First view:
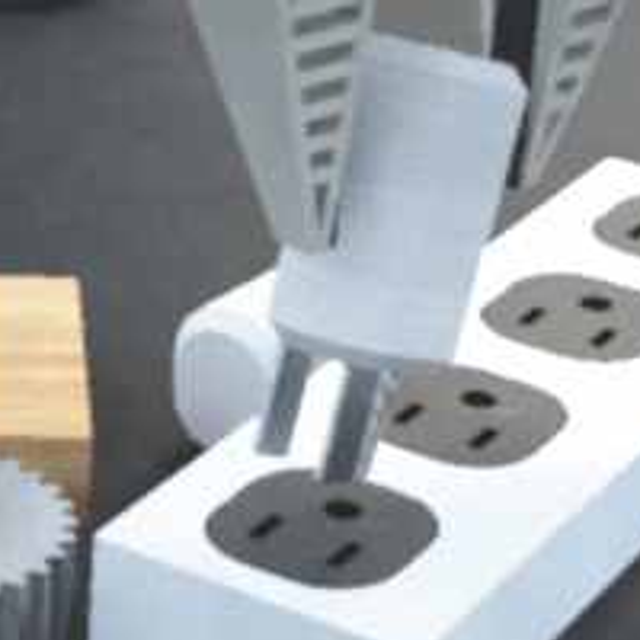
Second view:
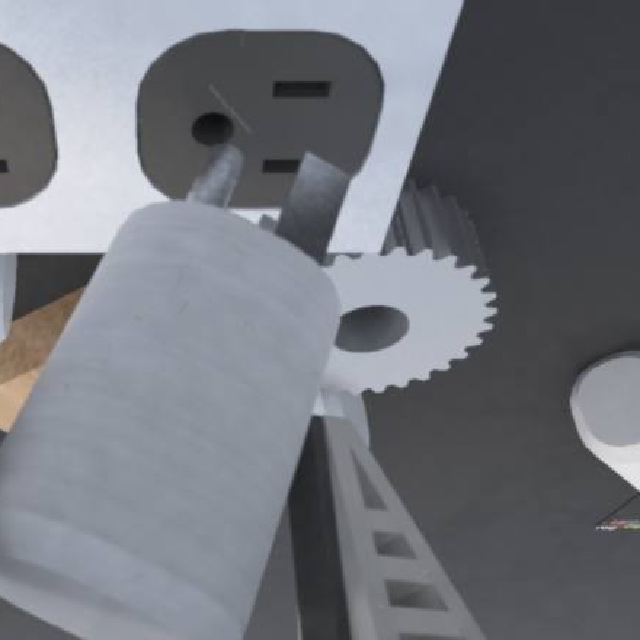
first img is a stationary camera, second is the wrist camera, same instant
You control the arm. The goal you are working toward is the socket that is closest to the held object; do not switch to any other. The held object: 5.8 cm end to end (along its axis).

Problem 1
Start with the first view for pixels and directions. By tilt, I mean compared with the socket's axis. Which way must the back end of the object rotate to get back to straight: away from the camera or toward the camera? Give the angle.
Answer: Toward the camera, 19°
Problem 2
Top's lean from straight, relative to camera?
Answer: 19° away from the camera.
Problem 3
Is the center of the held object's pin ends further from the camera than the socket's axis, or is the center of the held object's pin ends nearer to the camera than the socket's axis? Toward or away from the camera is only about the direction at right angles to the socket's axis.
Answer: nearer
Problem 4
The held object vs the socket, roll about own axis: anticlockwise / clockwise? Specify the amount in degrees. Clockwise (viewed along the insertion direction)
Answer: 19 degrees clockwise
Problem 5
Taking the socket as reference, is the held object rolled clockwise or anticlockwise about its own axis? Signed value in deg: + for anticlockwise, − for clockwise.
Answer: -19
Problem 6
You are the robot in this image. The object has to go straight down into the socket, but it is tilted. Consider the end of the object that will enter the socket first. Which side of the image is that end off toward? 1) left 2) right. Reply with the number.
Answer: 1
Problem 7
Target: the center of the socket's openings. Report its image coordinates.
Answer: x=322, y=526
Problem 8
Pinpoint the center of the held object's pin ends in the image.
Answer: x=325, y=470
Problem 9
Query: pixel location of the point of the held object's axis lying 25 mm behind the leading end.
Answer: x=371, y=294
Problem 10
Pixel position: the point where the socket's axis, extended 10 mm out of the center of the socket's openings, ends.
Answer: x=329, y=464
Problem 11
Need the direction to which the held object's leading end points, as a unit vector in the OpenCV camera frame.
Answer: [-0.22, 0.93, 0.29]
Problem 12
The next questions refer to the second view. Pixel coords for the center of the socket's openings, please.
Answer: x=256, y=129
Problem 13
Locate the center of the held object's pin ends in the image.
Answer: x=268, y=178
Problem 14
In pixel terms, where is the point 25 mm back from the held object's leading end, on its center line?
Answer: x=205, y=327
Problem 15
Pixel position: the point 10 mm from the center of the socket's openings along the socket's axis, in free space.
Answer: x=262, y=181
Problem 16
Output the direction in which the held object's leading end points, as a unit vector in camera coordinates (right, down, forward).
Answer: [0.35, -0.77, 0.53]
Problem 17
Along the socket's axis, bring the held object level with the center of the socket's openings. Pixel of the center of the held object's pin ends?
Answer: x=263, y=130
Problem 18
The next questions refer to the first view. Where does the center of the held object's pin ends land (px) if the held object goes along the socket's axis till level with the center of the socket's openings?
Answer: x=319, y=528
